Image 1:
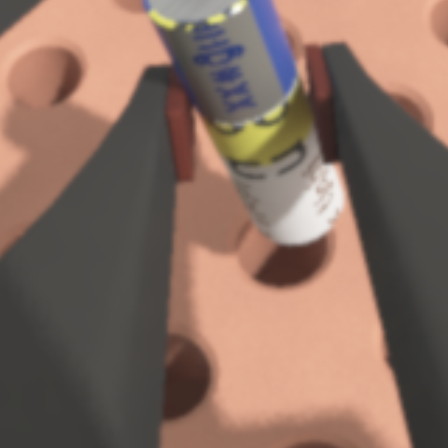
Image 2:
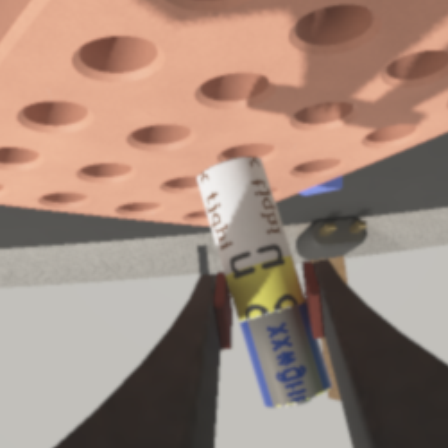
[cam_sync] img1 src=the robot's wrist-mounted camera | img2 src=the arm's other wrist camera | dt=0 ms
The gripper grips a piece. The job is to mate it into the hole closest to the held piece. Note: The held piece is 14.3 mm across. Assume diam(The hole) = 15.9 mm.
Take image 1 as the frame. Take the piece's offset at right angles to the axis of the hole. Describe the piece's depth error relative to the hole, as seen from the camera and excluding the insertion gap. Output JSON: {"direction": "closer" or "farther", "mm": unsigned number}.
{"direction": "closer", "mm": 3.0}
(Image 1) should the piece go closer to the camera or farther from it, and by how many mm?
farther from the camera, 3.0 mm
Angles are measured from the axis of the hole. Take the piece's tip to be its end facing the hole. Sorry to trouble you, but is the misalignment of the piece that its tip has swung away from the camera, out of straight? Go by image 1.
No
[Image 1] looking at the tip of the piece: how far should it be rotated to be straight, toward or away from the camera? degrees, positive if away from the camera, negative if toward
+5°
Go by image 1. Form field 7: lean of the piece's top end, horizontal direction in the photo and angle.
Left, 10°
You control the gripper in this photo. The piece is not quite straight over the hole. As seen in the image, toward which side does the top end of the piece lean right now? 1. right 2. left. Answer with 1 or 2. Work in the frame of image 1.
2
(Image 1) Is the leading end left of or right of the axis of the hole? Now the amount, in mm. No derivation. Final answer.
right, 3.2 mm
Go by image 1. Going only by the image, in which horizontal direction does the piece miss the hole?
Rightward
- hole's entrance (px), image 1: (281, 242)
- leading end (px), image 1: (297, 204)
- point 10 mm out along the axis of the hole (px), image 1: (278, 216)
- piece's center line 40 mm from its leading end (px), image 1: (224, 36)
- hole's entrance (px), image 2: (235, 92)
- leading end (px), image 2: (229, 168)
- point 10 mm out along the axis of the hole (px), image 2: (240, 132)
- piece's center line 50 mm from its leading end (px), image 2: (299, 397)
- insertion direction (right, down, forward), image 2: [-0.11, -0.94, 0.34]
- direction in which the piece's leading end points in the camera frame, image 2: [-0.29, -0.92, 0.26]
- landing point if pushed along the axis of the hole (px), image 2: (220, 88)
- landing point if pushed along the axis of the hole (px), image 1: (301, 256)
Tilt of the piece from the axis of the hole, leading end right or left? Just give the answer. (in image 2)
left
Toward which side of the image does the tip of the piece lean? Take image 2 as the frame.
Left
